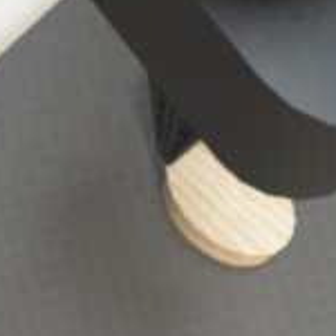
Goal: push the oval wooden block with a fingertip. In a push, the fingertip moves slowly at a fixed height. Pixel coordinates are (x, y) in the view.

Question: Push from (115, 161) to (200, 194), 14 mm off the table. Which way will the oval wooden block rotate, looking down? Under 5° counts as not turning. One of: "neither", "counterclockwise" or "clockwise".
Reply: neither
